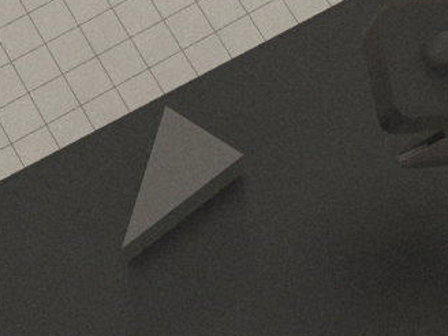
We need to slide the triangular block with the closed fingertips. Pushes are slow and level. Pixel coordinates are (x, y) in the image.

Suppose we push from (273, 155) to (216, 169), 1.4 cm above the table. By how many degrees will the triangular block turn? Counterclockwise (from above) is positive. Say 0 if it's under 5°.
0
